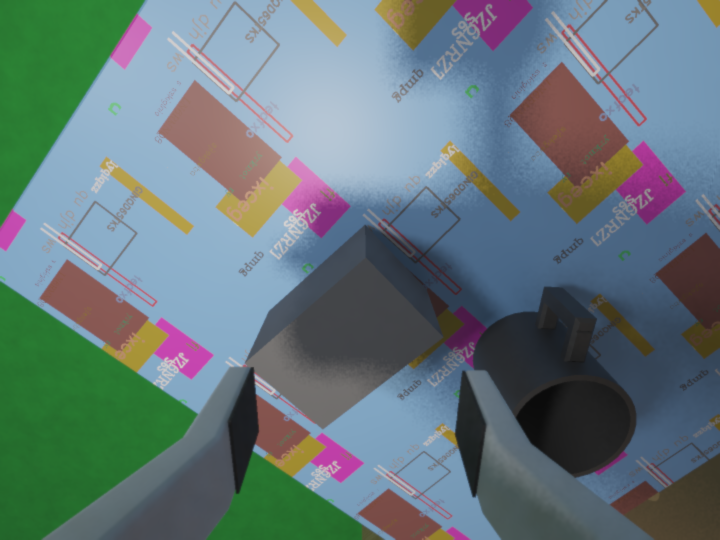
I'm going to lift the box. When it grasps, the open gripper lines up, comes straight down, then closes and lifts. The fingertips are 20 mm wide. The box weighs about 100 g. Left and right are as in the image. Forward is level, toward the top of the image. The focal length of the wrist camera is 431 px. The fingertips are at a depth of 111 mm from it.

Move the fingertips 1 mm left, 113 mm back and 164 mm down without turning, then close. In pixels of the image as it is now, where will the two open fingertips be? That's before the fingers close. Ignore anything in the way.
(322, 385) and (396, 386)

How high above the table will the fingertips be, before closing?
22 mm

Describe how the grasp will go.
A finger hits the box on the way in.

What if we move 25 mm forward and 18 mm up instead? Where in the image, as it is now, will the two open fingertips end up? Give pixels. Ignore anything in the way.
(225, 354) and (487, 358)
